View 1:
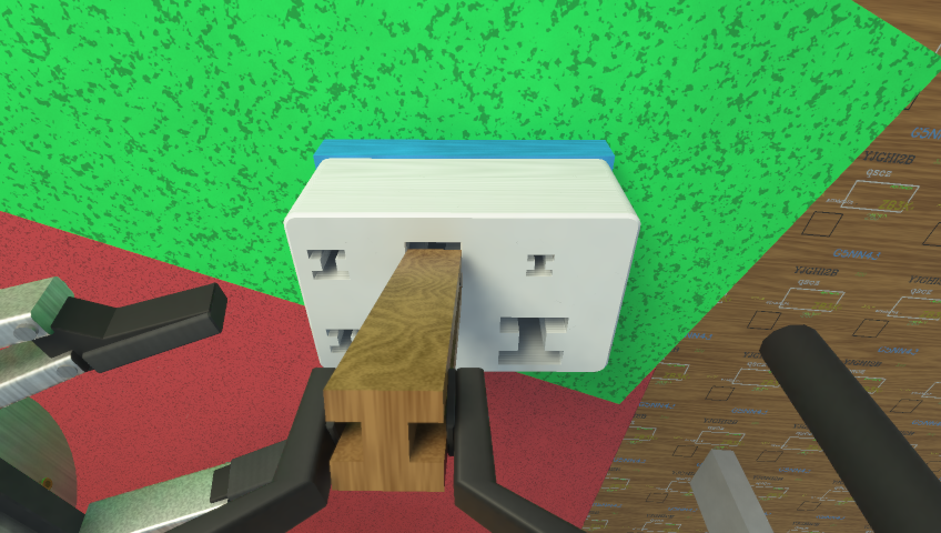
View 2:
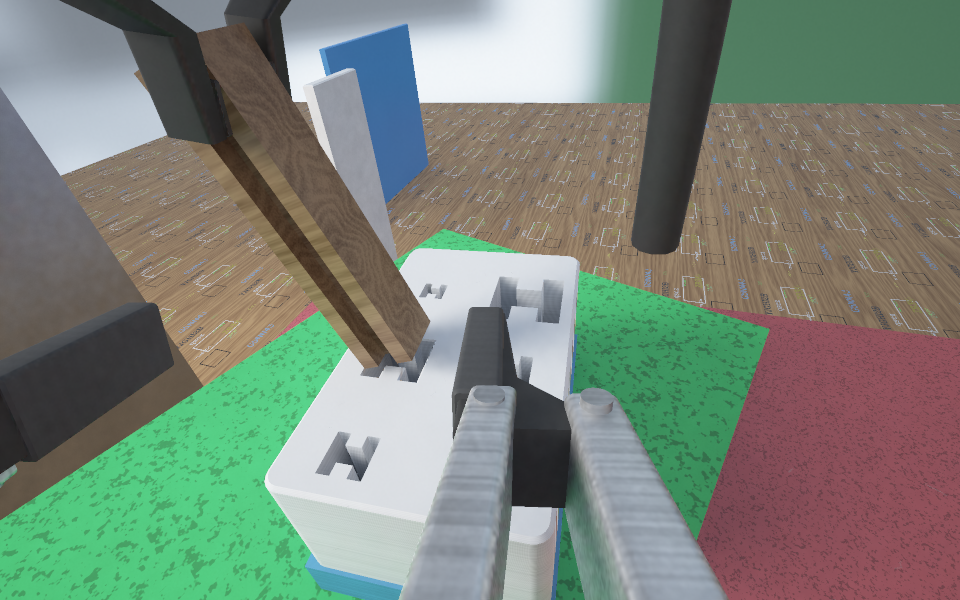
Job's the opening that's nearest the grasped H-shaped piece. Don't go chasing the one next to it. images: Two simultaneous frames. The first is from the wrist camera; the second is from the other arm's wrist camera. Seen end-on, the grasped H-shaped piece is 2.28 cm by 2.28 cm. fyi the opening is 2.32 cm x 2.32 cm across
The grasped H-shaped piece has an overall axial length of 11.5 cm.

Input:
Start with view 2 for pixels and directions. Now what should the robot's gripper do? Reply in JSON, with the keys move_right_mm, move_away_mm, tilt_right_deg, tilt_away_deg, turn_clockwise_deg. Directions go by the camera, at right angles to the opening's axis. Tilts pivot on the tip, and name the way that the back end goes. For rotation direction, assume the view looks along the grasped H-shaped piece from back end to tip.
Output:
{"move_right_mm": -0.8, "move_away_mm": -0.3, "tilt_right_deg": 17, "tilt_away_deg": -10, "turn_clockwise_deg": 0}
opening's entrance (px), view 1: x=434, y=265
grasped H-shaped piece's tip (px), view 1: x=435, y=275
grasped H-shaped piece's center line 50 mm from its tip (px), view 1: x=422, y=319
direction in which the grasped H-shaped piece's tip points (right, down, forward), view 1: [0.01, -0.27, 0.96]
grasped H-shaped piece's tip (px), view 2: x=398, y=344
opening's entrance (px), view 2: x=399, y=357
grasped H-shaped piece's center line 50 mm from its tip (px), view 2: x=326, y=242
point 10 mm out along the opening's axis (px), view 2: x=394, y=339
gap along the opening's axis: 7 mm
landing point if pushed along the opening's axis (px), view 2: x=401, y=356
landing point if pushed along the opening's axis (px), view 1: x=436, y=266
